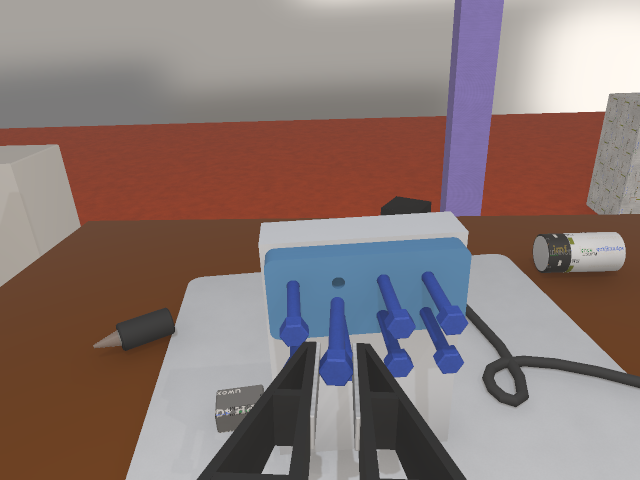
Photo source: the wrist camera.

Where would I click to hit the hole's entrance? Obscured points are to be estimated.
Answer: (338, 283)
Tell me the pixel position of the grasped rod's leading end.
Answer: (337, 303)
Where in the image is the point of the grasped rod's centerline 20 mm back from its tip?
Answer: (336, 330)
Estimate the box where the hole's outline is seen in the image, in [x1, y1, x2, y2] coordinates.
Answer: [331, 277, 344, 288]
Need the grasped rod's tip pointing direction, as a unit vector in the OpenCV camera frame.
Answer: [0.05, -0.32, 0.95]
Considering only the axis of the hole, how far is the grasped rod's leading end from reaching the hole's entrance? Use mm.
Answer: 18.3 mm
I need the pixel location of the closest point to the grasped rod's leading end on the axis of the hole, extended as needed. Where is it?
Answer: (343, 307)
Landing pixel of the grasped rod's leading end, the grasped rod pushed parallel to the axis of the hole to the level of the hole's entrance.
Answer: (332, 278)
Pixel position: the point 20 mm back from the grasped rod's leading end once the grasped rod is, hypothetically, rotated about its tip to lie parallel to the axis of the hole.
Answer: (343, 336)
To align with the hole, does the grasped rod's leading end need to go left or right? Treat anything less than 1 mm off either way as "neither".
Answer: right
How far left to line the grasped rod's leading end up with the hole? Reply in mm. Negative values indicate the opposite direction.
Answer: -1.8
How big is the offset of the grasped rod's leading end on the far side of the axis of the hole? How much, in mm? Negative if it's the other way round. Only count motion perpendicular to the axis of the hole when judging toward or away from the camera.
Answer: -2.5
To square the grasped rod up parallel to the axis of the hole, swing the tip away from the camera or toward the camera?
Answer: toward
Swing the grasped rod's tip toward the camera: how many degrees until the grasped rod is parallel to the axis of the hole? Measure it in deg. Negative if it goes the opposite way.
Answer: 7
